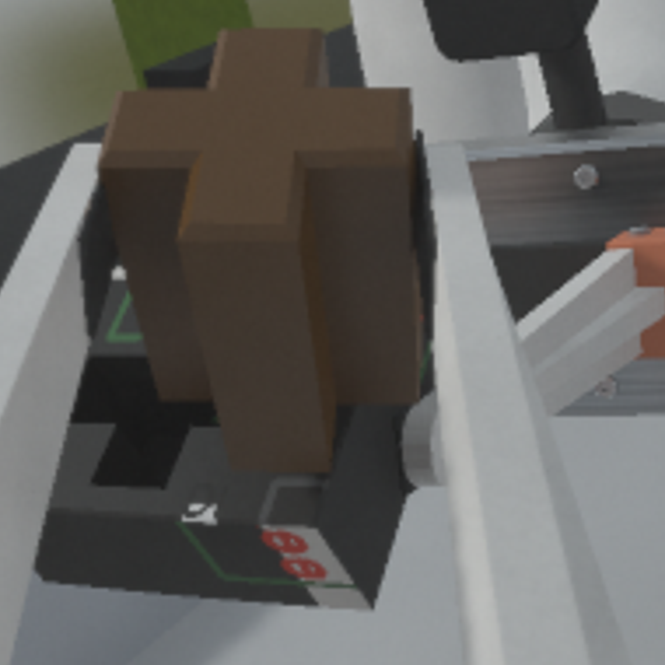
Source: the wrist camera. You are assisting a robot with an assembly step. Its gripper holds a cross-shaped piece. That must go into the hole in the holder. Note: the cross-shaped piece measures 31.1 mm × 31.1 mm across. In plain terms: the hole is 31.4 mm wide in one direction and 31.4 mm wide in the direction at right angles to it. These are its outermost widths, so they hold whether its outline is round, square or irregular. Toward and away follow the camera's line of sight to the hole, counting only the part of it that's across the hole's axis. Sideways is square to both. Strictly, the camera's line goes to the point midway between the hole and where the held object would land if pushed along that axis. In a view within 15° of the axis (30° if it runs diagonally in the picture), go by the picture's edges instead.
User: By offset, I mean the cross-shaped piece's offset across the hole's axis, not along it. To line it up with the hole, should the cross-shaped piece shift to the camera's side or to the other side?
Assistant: the other side
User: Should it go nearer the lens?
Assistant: No
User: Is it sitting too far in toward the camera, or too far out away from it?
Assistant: Too far in toward the camera
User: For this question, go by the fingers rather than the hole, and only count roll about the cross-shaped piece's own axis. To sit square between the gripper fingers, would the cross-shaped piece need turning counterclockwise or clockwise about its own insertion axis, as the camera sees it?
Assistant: Counterclockwise
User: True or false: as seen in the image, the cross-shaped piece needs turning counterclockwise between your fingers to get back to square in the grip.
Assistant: True
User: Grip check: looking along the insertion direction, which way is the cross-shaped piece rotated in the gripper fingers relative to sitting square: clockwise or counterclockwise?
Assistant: Clockwise
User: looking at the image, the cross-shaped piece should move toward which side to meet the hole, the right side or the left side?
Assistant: the left side
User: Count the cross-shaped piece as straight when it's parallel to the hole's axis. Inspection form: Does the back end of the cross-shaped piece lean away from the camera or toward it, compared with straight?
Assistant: The back end leans 12° toward the camera.
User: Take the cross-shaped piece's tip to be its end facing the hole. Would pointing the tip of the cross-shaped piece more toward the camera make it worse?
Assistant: No
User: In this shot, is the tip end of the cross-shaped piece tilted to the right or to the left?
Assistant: It's tilted to the left.
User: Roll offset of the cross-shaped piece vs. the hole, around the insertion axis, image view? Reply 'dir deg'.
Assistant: ccw 12
